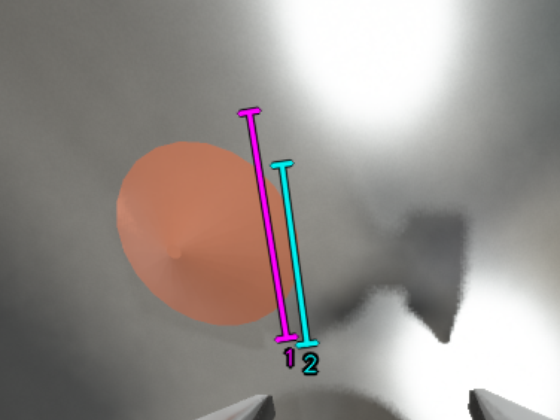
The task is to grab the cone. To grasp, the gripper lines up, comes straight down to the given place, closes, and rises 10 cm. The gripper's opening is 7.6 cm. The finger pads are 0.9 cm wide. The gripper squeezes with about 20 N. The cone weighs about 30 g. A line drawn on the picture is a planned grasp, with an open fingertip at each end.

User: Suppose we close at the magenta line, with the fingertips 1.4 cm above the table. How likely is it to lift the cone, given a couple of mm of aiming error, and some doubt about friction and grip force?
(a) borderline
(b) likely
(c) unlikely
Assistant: c
